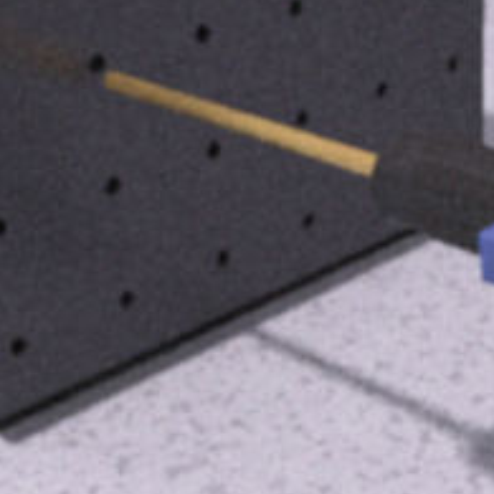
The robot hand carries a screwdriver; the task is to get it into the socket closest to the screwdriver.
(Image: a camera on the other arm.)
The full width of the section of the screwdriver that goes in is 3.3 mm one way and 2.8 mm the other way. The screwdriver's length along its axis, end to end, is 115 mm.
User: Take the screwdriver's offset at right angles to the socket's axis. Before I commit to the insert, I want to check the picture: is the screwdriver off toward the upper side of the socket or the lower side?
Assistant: It's off toward the lower side in the picture.

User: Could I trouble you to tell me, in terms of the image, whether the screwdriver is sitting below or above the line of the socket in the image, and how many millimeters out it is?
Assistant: Below, 2.0 mm
